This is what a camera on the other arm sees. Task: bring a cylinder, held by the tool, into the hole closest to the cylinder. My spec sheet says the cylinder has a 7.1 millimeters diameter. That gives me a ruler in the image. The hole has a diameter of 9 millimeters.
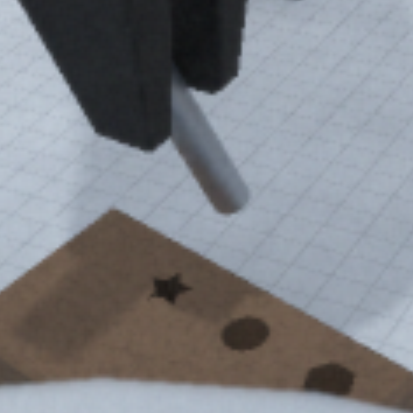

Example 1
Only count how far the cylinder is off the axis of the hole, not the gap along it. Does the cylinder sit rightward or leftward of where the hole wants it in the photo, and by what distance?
Rightward, 2.0 mm
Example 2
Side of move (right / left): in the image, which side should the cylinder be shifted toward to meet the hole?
Left
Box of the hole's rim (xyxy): [221, 316, 269, 349]
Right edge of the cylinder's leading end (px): (249, 191)
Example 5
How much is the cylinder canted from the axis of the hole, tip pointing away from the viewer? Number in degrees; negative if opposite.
+13.9
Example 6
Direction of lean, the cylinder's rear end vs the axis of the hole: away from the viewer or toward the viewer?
Toward
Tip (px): (231, 197)
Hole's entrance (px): (245, 332)
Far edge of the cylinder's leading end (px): (226, 182)
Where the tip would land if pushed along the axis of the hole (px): (257, 341)
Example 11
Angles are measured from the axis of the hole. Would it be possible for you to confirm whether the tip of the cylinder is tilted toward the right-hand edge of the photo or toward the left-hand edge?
It is tilted toward the right-hand edge.
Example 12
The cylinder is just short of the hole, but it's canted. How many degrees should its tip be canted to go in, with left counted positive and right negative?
+13.0°
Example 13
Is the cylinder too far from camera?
No
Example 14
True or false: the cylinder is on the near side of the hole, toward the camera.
True
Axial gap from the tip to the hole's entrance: 0.0352 m
